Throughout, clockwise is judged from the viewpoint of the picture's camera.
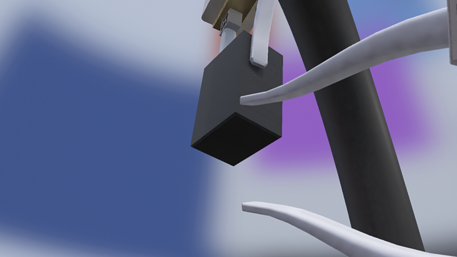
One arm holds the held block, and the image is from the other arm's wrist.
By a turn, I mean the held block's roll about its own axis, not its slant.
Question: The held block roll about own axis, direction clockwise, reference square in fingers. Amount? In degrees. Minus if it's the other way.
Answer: 11.4
